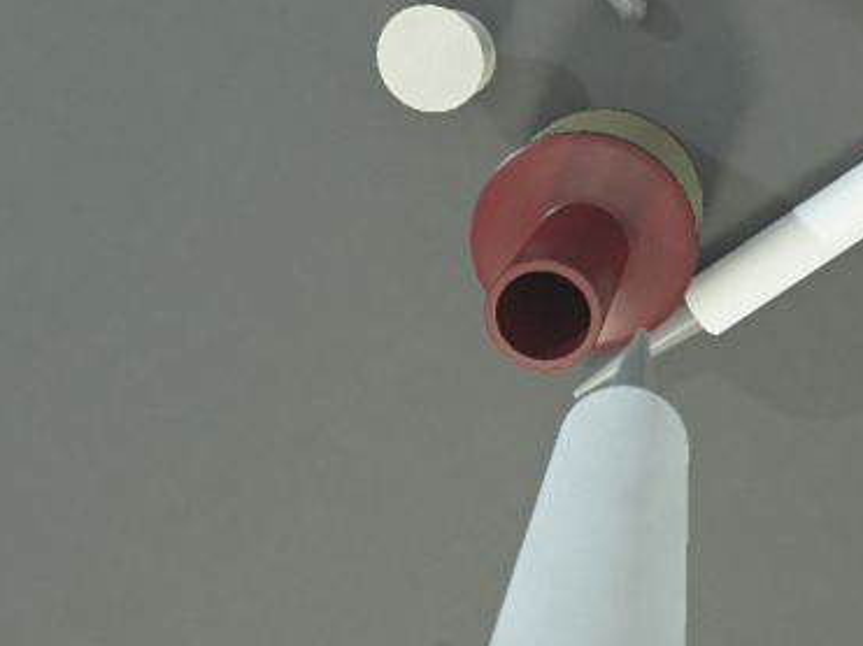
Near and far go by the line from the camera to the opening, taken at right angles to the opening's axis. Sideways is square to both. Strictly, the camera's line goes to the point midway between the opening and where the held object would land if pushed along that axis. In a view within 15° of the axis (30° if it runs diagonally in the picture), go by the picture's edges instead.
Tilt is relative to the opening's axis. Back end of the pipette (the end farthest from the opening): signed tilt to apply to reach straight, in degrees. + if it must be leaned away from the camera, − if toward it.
3°
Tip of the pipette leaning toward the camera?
No
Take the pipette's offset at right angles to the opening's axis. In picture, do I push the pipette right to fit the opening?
No
